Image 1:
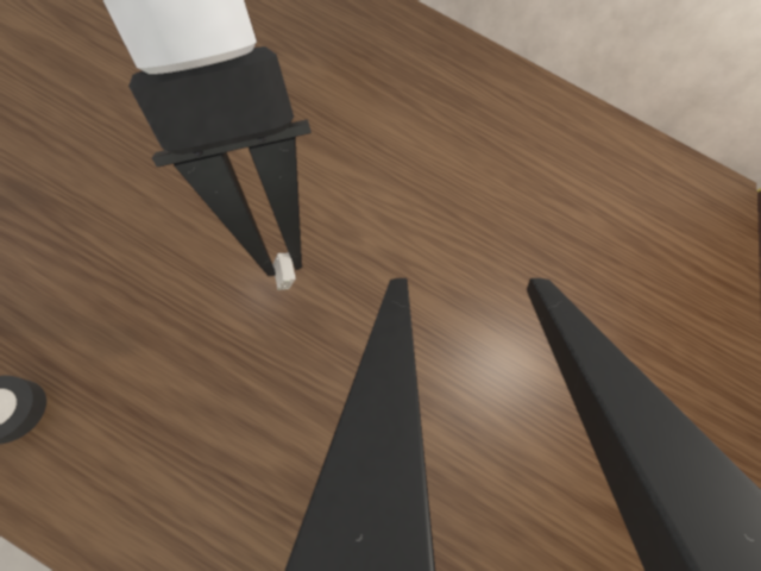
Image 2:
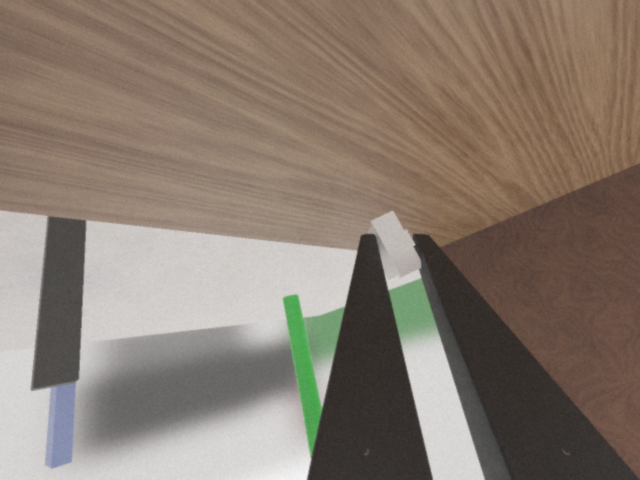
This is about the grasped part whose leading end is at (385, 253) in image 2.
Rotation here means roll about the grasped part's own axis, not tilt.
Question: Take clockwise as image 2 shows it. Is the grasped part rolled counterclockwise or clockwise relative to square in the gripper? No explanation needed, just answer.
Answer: Counterclockwise
